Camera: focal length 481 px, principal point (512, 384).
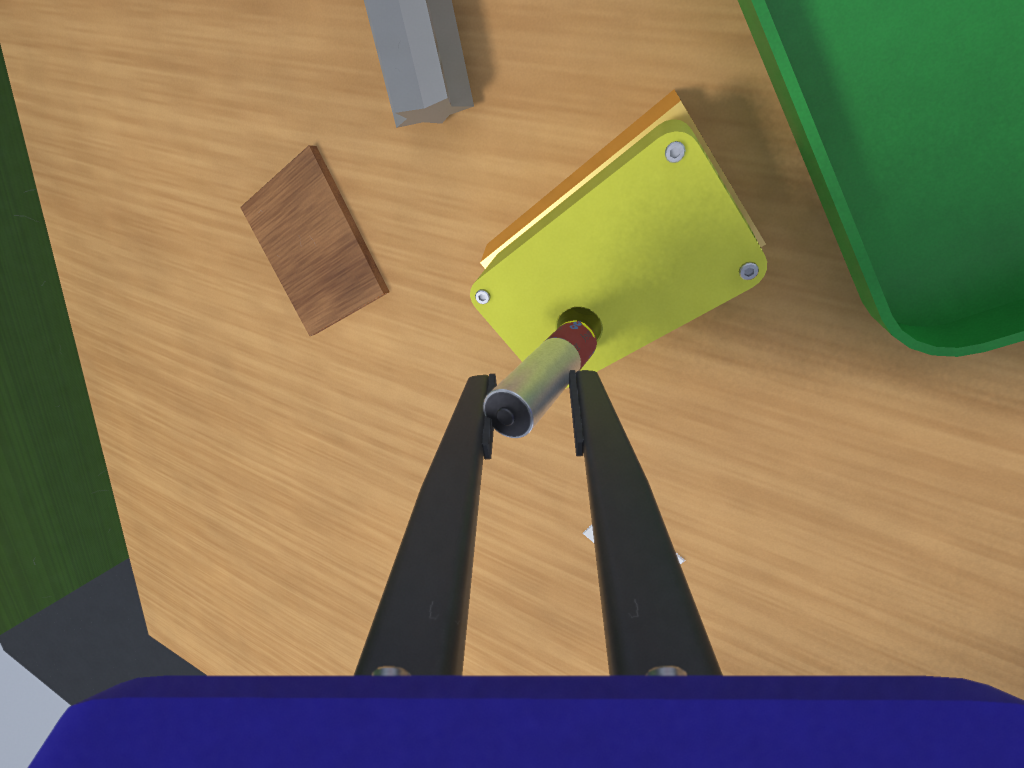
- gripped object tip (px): (576, 340)
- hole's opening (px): (578, 328)
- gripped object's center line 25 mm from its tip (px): (546, 372)
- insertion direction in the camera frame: [0.24, -0.55, 0.80]
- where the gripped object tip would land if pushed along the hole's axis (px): (578, 331)
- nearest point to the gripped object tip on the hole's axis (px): (576, 336)
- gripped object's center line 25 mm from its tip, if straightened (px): (564, 381)

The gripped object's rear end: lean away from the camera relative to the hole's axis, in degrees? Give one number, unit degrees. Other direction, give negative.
-2

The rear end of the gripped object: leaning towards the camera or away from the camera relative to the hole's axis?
towards

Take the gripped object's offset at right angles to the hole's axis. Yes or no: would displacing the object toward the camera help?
Yes

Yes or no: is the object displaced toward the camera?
No
